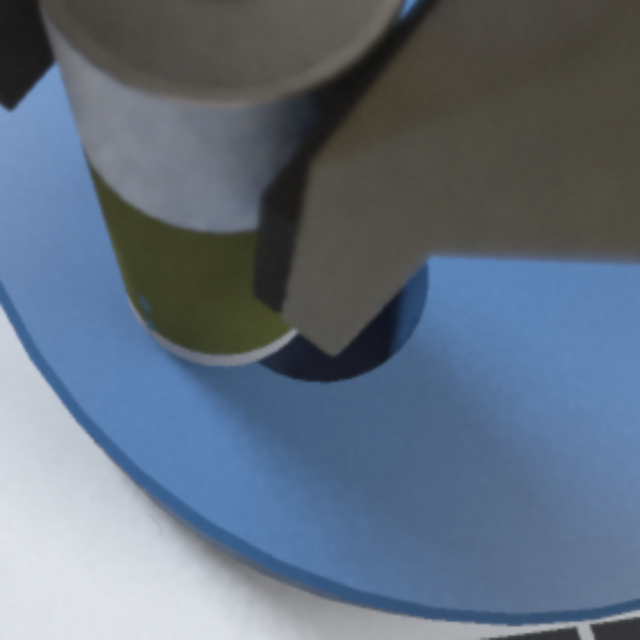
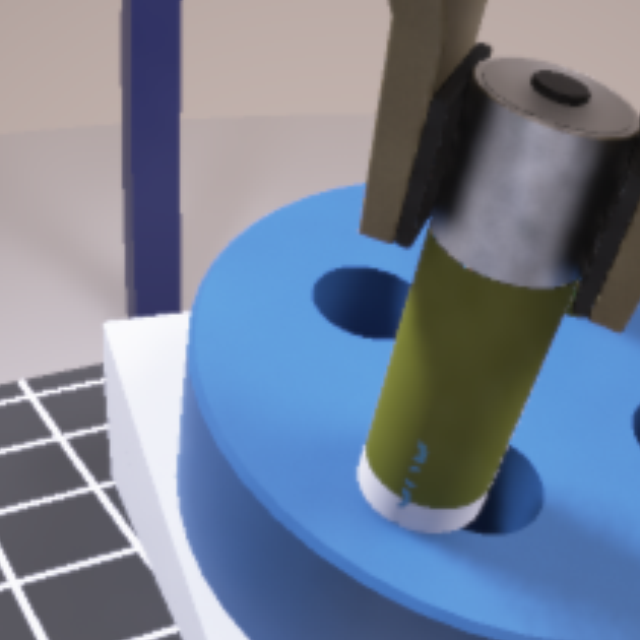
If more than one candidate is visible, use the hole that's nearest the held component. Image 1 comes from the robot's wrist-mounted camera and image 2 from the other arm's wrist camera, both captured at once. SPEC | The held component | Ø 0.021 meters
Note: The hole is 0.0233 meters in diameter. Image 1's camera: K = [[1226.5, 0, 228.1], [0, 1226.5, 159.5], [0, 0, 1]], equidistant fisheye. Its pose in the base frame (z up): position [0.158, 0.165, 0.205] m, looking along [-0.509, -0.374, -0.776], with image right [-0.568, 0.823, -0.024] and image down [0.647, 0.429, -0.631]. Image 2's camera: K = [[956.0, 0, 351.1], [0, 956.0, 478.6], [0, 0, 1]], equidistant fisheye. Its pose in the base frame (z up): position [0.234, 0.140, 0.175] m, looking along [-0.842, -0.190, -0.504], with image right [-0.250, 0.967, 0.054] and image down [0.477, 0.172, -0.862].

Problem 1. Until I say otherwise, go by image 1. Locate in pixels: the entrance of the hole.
(320, 274)
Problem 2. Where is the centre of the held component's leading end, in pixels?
(222, 270)
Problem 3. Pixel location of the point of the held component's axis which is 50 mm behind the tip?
(222, 76)
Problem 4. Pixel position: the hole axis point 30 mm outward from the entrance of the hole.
(346, 184)
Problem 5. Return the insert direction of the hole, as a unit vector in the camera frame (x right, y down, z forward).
[0.00, 0.34, 0.94]
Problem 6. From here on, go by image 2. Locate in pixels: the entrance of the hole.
(478, 480)
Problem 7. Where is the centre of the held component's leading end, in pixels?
(420, 484)
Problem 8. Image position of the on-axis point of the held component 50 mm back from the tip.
(512, 228)
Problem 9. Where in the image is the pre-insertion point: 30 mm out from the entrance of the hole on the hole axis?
(535, 345)
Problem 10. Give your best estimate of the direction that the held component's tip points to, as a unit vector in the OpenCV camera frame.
[-0.19, 0.66, 0.73]
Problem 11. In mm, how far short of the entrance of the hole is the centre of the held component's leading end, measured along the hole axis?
0.2 mm
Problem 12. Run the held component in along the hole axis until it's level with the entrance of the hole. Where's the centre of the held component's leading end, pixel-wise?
(420, 484)
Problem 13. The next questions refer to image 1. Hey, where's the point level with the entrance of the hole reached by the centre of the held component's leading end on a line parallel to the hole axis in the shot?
(222, 270)
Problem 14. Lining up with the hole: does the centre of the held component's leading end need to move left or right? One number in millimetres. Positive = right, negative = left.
10.5
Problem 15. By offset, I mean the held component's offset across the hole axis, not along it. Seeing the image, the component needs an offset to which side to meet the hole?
The right
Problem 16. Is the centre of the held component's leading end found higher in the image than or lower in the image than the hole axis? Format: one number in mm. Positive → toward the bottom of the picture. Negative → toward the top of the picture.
-0.5
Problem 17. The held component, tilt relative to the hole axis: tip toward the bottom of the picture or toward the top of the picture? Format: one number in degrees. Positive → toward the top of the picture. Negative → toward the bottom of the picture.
0
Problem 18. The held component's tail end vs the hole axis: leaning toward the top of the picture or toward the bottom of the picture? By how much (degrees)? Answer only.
0°
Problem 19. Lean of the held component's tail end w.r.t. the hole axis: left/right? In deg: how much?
0°
